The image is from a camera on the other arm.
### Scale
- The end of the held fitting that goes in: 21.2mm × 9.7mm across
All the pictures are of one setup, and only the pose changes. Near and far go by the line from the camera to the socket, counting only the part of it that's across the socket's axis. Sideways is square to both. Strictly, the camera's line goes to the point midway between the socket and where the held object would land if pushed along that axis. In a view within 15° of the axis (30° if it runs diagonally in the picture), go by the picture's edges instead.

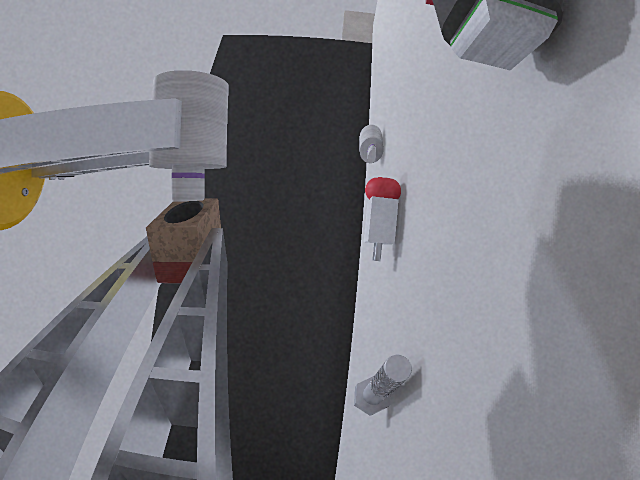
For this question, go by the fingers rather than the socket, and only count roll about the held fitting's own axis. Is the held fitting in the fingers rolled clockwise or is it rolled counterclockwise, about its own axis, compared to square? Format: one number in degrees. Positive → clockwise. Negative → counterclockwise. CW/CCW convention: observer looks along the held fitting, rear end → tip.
0
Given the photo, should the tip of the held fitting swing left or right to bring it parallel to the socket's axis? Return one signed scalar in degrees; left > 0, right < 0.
-7
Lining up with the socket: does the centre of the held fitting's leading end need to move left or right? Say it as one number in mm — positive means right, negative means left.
-2.3
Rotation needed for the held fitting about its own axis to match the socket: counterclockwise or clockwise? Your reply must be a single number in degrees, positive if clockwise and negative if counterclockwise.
-7

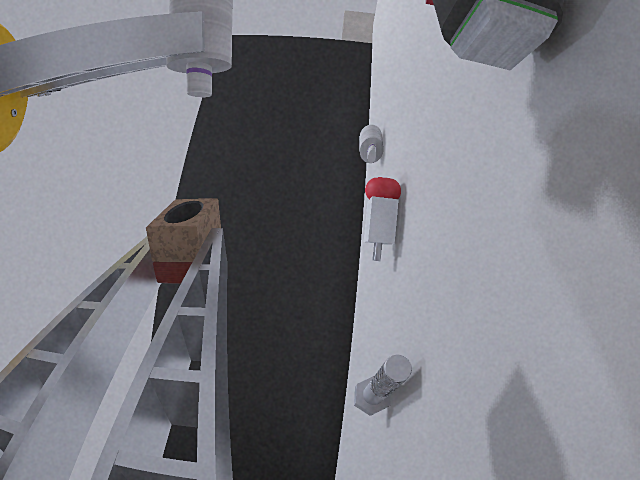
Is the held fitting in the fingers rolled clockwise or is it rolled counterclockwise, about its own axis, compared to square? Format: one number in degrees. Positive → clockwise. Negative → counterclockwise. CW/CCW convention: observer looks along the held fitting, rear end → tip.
7
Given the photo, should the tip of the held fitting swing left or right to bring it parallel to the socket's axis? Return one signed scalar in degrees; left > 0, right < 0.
-3
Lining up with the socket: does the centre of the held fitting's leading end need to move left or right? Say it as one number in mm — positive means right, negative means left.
-10.9
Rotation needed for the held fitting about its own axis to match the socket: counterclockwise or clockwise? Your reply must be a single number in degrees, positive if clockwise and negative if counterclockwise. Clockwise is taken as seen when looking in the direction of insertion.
-1
